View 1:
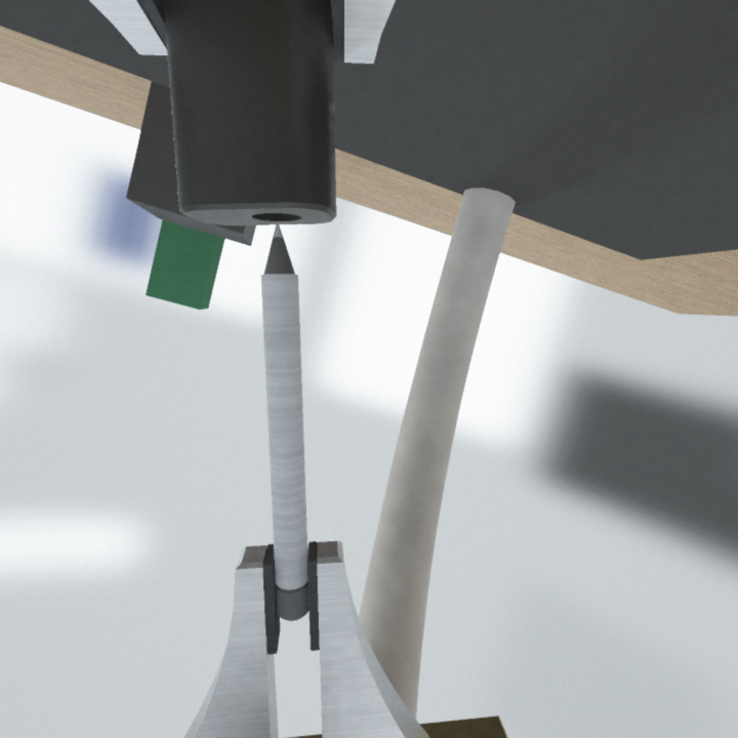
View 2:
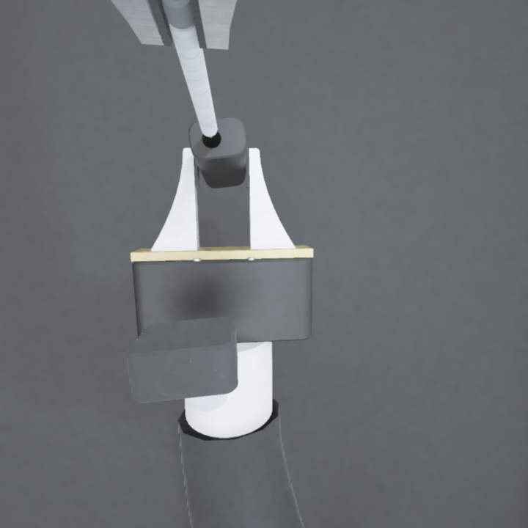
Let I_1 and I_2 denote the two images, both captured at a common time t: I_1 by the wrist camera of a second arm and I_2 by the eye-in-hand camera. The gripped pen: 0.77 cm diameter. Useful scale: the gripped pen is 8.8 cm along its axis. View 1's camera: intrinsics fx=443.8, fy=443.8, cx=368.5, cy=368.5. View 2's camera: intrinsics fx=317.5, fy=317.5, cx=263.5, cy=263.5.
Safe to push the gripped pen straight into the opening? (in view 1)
Yes. It's lined up and straight, so push it straight in.
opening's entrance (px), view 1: (276, 217)
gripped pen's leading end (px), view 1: (277, 225)
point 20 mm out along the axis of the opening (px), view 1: (281, 317)
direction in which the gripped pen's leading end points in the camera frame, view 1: [-0.01, -0.98, -0.17]
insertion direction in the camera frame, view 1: [-0.01, -0.99, -0.17]
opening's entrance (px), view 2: (211, 138)
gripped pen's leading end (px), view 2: (211, 136)
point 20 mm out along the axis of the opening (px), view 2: (207, 121)
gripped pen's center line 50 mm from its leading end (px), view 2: (197, 81)
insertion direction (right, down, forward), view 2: [-0.07, -0.01, 1.00]
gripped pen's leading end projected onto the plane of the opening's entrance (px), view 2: (211, 137)
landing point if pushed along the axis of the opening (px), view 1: (277, 217)
